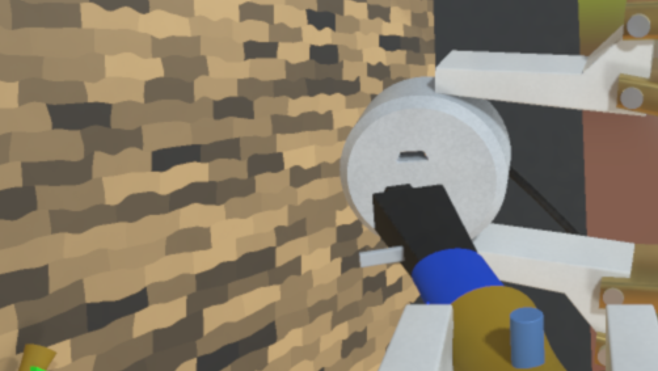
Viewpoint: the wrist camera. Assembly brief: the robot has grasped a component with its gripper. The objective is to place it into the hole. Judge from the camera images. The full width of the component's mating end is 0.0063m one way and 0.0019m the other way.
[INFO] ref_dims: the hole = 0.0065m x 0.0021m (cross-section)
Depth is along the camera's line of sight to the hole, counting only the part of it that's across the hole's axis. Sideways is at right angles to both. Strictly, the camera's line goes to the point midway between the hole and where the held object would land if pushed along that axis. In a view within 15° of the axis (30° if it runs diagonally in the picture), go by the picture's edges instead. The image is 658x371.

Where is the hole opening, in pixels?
(411, 156)

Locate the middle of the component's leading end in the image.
(397, 189)

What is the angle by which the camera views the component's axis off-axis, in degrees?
20.2°

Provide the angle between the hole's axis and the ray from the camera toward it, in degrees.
23.8°

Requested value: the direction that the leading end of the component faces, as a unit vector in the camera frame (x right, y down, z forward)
[-0.32, -0.17, 0.93]

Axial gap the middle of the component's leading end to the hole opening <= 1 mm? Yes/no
No

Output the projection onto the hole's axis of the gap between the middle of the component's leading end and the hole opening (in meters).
0.0173 m

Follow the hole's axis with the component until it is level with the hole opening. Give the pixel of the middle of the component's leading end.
(412, 156)

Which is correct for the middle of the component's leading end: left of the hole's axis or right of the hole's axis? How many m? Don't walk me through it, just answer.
0.0000 m

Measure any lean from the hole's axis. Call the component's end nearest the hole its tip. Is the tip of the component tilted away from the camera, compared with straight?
Yes

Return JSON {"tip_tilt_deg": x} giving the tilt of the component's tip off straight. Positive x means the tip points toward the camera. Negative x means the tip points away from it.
{"tip_tilt_deg": -14.2}

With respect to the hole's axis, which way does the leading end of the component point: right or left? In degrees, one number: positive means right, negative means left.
-16.5

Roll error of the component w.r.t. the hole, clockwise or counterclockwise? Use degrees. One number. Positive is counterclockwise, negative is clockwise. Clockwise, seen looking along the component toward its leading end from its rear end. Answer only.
-2.8

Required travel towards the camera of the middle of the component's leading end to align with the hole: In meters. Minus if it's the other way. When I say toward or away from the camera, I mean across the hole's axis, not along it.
-0.0001

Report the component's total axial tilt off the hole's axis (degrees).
21.6°
